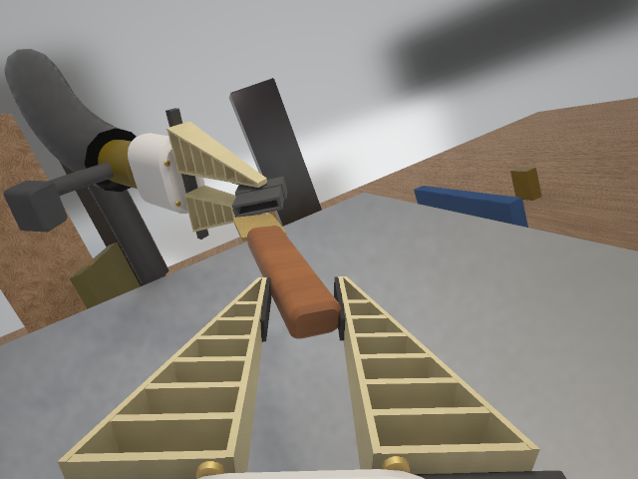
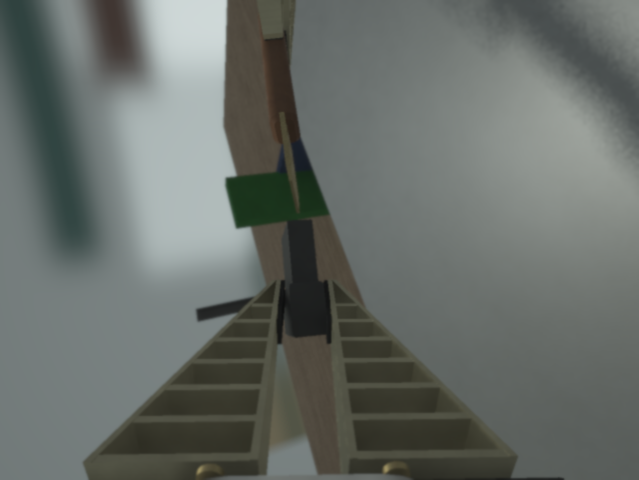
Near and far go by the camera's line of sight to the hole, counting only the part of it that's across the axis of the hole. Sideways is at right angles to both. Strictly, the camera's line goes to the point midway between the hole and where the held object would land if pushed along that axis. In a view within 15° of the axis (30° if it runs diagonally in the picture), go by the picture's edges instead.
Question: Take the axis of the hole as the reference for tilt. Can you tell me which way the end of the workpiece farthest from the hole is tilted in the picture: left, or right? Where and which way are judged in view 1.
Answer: Right

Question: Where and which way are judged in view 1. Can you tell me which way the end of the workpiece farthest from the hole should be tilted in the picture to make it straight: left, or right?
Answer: Left

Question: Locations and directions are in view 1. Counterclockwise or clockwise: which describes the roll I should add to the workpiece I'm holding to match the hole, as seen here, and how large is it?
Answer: Counterclockwise, 12°.

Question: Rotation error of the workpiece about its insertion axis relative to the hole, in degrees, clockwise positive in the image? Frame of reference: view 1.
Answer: +12

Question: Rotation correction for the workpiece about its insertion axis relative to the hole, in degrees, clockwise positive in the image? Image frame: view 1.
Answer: -12

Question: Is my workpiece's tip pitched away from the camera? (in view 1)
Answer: Yes.

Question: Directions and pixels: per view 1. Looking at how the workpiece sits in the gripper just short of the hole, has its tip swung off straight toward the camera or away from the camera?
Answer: Its tip has swung 9° away from the camera.

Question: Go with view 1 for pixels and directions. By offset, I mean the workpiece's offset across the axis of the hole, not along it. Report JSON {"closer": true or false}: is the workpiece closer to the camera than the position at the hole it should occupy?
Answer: {"closer": false}

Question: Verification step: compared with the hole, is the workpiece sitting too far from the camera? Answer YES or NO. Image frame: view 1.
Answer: YES

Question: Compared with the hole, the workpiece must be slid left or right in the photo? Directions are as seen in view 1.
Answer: Right
